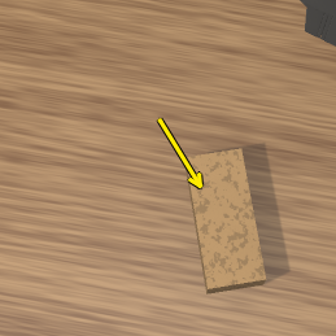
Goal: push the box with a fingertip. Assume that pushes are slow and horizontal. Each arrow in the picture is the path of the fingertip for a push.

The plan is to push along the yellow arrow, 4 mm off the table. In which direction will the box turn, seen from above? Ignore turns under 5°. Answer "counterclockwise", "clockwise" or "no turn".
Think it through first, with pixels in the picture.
The push goes from (160, 120) to (200, 185).
In the picture, it goes mostly down.
The center of mass is at (224, 220).
The push's line passes through the center of mass.
Pushing down, through the center of mass, slides it with almost no turn.
Answer: no turn
